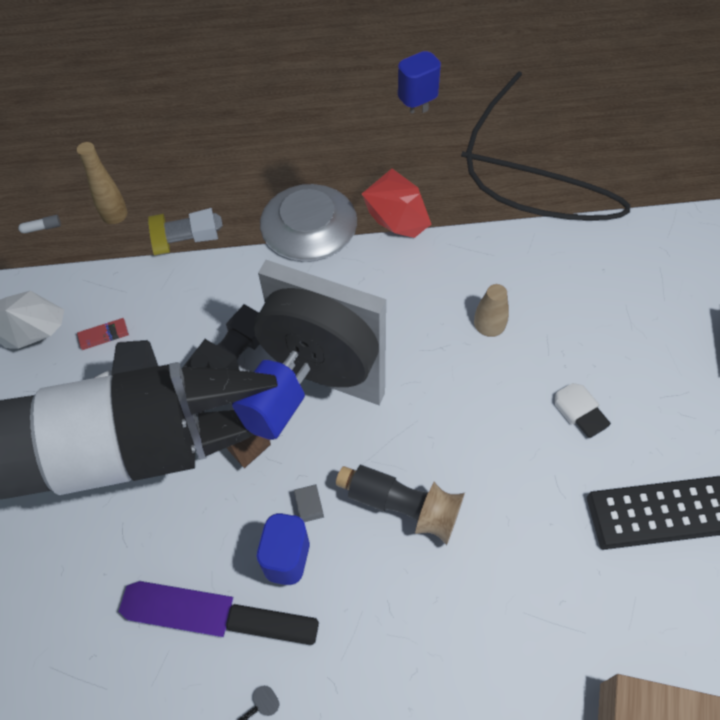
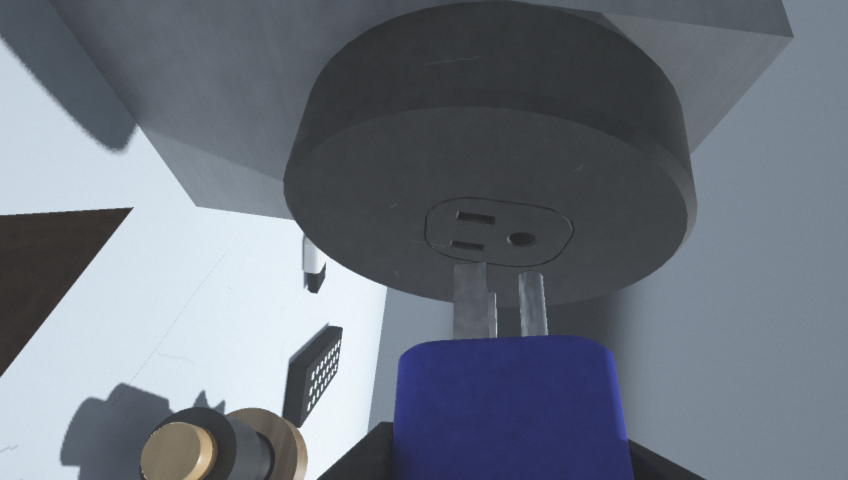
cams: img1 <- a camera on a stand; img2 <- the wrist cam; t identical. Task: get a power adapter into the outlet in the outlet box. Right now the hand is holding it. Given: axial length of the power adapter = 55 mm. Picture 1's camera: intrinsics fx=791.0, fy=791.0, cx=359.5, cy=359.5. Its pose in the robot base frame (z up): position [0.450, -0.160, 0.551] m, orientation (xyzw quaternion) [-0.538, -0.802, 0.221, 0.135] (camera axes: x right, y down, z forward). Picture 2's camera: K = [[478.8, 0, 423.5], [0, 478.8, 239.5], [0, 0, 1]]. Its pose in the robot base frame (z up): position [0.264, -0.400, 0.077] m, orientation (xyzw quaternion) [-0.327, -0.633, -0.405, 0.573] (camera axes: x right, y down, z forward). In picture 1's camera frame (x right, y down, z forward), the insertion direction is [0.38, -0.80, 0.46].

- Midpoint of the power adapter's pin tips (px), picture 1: [297, 358]
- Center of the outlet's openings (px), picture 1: [304, 348]
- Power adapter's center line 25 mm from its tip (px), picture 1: [278, 386]
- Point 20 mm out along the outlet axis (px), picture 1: [292, 372]
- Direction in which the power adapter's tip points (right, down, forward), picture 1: [0.47, -0.73, 0.50]
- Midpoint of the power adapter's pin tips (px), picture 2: [500, 276]
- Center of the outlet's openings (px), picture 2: [495, 236]
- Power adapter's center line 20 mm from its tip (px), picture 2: [504, 373]
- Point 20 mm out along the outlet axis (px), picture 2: [489, 325]
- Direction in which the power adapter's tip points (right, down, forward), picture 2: [0.05, -0.84, 0.54]
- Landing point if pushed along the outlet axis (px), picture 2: [503, 236]
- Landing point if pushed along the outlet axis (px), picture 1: [303, 347]
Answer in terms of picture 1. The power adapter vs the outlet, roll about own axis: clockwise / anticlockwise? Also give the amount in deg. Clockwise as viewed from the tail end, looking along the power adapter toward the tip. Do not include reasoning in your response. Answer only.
18.0 degrees anticlockwise
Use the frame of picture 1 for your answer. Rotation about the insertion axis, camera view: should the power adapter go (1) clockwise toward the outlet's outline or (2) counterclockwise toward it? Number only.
1
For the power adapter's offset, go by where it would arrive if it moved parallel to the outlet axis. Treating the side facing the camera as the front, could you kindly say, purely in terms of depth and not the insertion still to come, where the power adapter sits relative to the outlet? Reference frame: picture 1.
In front of it
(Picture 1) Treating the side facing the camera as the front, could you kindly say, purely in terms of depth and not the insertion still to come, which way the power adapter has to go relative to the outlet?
Toward the back
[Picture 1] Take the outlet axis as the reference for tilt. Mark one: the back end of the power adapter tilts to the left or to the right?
left
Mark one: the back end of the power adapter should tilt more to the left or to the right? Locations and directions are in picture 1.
right
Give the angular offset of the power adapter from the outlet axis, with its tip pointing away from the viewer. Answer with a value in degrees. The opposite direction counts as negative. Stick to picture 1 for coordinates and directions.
2.3
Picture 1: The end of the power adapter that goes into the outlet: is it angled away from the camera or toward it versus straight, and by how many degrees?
Away from the camera, 2.3°
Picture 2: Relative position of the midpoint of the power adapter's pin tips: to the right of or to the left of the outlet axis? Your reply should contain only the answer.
Right
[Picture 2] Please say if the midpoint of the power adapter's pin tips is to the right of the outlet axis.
Yes
